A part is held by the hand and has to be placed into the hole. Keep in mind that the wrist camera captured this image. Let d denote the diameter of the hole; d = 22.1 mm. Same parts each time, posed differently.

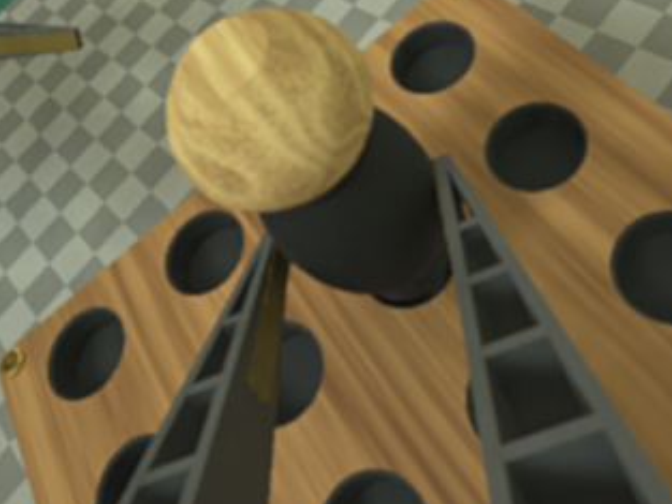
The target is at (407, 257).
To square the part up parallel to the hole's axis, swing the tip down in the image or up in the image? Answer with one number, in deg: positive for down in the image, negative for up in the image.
0
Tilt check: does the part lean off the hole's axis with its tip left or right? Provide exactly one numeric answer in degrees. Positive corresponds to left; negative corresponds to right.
0
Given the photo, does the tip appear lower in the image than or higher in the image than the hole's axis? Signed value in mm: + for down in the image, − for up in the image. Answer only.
0.1
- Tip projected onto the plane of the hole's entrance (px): (407, 257)

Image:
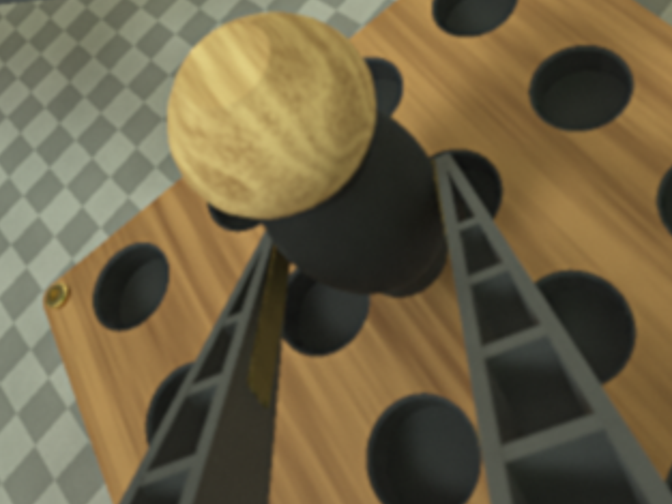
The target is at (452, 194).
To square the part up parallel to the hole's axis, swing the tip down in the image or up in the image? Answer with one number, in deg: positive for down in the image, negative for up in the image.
0
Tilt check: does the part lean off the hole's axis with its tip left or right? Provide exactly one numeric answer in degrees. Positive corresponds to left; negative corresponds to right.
0
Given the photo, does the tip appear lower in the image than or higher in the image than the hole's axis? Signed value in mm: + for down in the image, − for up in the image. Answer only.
12.9
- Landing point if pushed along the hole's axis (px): (405, 254)
